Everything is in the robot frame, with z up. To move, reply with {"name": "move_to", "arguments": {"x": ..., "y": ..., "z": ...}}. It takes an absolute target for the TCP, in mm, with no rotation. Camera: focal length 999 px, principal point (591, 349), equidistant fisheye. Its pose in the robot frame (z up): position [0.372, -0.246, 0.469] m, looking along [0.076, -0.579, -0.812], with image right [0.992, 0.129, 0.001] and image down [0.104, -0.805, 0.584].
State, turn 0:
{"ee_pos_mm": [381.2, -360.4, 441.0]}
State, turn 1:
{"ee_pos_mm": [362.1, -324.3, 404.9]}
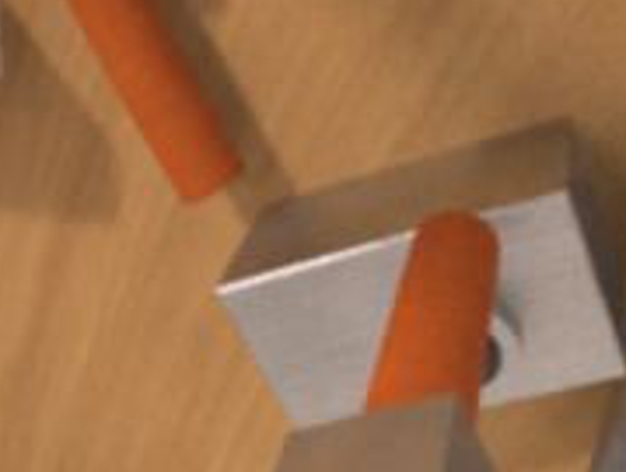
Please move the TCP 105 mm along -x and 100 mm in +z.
{"name": "move_to", "arguments": {"x": 257.1, "y": -324.3, "z": 504.9}}
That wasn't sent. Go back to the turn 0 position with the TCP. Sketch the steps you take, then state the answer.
Now at [362.1, -324.3, 404.9]
Move by [19.1, -36.1, 36.1]
x: 362.1 + 19.1 = 381.2
y: -324.3 - 36.1 = -360.4
z: 404.9 + 36.1 = 441.0
=> {"name": "move_to", "arguments": {"x": 381.2, "y": -360.4, "z": 441.0}}
